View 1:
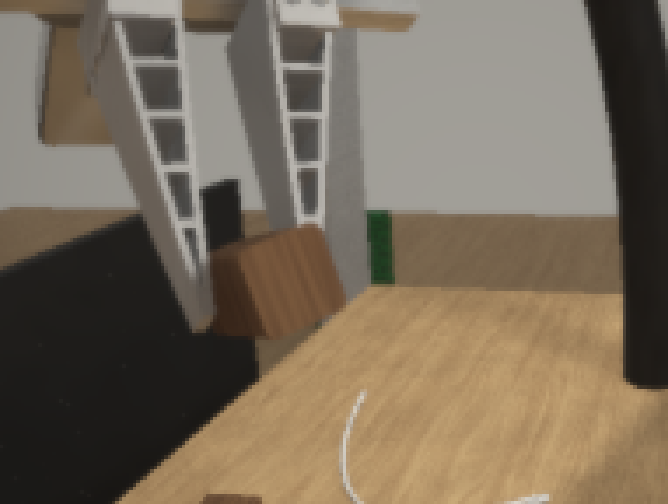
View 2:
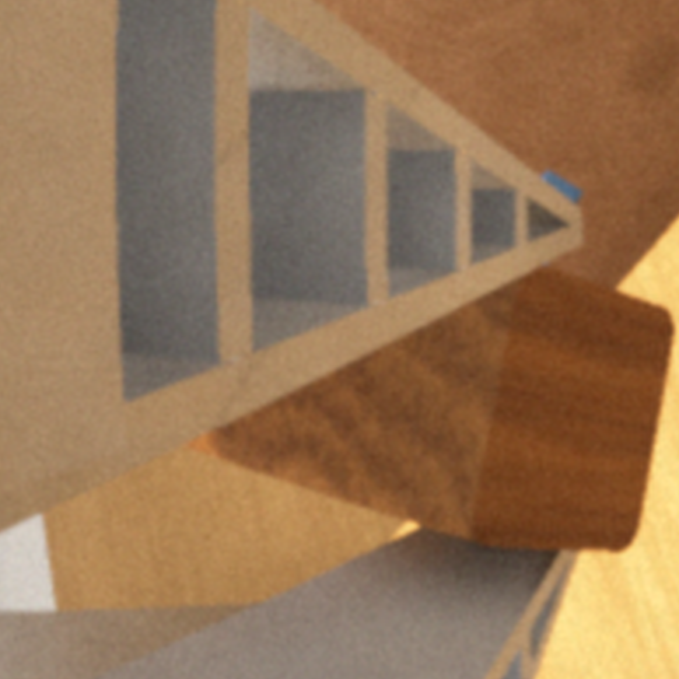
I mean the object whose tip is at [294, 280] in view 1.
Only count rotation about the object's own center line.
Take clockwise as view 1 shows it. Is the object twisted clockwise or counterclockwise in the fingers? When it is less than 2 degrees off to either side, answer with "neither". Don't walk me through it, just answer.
Counterclockwise

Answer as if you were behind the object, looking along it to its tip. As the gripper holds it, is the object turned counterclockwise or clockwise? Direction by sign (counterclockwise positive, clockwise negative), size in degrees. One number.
-18

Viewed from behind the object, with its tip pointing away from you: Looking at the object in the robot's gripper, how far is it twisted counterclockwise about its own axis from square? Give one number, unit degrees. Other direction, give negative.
-18
